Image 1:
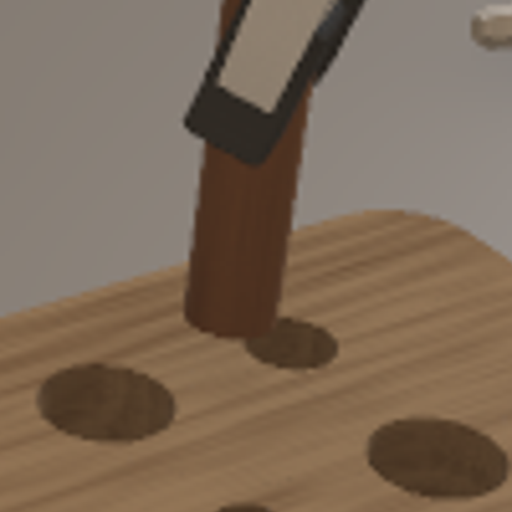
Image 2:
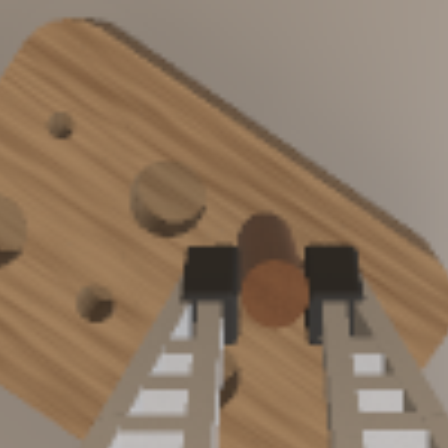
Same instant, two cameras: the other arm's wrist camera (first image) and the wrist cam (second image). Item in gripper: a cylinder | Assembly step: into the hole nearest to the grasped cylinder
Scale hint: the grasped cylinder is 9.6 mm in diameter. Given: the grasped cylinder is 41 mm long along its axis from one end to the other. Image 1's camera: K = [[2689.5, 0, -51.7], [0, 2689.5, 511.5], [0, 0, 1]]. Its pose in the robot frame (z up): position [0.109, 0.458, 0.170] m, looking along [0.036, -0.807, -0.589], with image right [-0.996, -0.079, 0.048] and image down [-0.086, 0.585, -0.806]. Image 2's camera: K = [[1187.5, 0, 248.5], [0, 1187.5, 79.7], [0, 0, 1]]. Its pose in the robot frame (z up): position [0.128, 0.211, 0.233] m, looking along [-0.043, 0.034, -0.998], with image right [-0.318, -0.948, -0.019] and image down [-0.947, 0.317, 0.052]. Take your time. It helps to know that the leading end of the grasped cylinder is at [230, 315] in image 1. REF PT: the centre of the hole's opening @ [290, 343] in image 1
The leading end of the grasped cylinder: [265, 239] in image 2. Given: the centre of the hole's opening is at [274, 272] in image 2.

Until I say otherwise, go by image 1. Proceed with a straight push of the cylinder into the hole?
No. Tilt the cylinder's tail end 2 degrees to the near side, pivoting on its tip. Shift the cylinder 6.4 mm right. Then push it straight in.
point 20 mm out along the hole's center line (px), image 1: [315, 169]
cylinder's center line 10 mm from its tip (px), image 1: [242, 228]
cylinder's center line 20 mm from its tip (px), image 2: [269, 263]
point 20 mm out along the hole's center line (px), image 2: [274, 298]
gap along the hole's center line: 2.4 mm
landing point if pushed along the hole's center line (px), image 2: [265, 237]
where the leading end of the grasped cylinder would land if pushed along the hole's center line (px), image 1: [227, 336]
